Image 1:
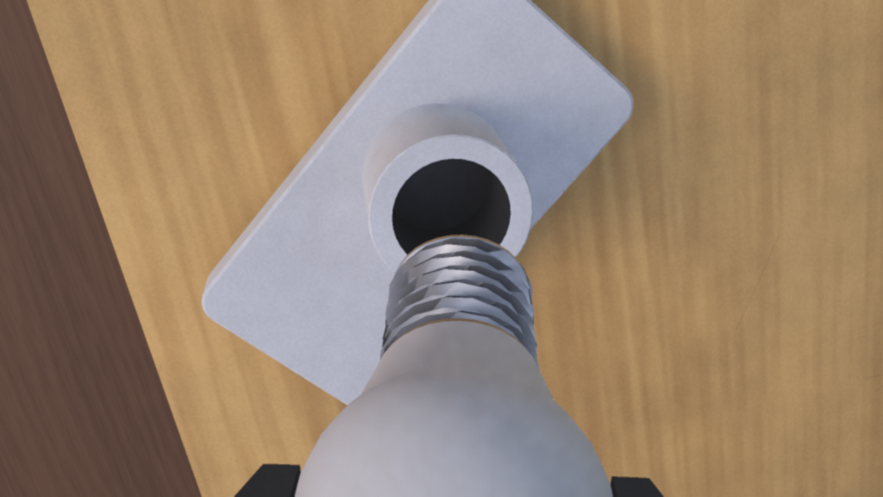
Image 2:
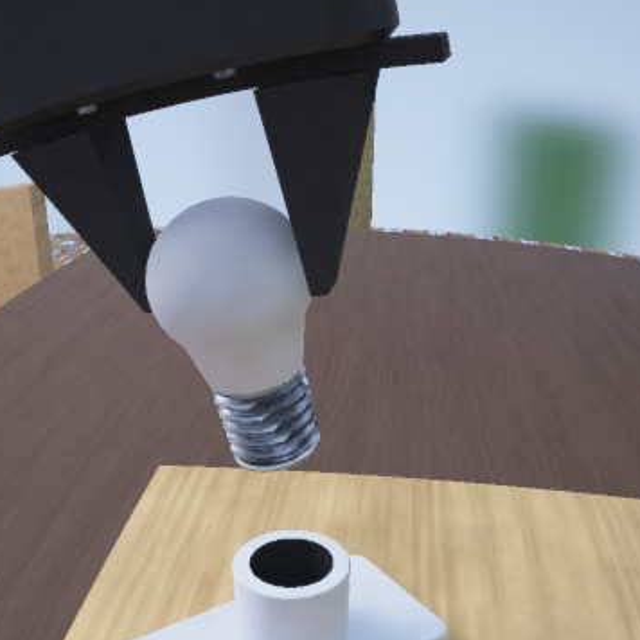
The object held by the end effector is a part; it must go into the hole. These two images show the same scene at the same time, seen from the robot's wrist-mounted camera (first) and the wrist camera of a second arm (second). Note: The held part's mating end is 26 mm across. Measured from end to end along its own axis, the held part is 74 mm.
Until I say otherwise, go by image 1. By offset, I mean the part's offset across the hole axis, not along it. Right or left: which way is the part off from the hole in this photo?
It's off to the left.
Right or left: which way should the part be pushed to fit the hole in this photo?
It should be pushed to the right.
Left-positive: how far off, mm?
4 mm
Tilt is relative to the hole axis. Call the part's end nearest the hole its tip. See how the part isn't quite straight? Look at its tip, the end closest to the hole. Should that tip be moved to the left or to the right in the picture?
Left
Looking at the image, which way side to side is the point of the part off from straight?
Right
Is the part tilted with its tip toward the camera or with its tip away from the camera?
It's tilted 6.2° with its tip toward the camera.
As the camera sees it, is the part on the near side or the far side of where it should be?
the near side
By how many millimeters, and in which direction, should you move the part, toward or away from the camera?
1 mm away from the camera
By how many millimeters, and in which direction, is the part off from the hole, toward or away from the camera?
1 mm toward the camera
